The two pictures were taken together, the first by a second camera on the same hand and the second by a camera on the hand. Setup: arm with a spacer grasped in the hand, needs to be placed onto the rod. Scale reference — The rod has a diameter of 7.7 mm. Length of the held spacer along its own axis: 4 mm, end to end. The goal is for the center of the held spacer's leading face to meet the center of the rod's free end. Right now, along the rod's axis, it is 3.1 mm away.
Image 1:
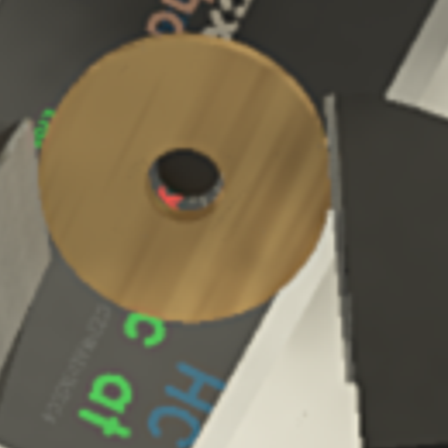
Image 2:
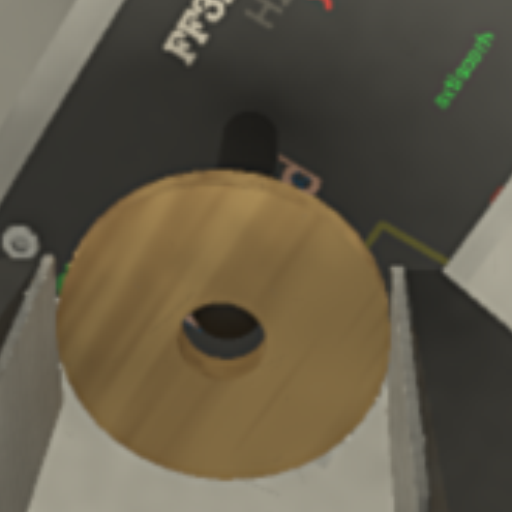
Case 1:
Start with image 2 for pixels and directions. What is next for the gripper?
It's lined up and straight, so push it straight on.
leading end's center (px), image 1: (187, 174)
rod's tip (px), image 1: (189, 166)
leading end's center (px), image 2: (225, 321)
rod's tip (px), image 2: (226, 307)
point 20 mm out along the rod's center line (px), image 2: (213, 406)
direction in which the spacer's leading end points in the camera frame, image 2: [-0.04, -0.25, 0.97]
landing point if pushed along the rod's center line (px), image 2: (226, 308)
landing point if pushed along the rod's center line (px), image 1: (189, 166)
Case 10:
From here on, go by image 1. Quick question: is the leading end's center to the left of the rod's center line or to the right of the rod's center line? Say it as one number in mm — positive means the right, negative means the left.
0.0
